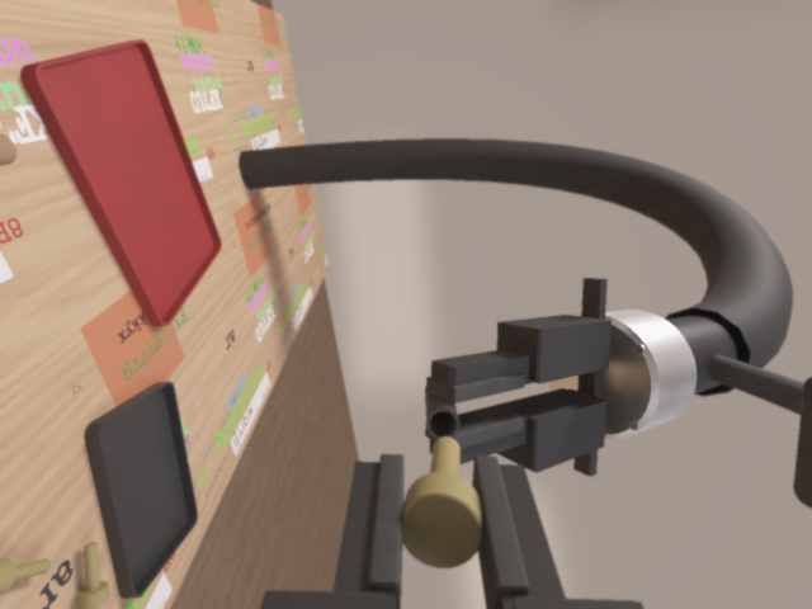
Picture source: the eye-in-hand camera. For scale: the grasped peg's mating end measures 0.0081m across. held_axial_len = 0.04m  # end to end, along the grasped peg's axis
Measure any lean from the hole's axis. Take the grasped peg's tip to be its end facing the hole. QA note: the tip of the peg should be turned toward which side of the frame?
Left

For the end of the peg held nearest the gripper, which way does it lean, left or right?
left

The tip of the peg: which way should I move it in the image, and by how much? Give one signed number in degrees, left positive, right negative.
6°

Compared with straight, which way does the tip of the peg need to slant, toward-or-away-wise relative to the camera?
Away from the camera

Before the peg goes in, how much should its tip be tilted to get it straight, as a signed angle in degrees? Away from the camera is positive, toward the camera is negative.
+2°
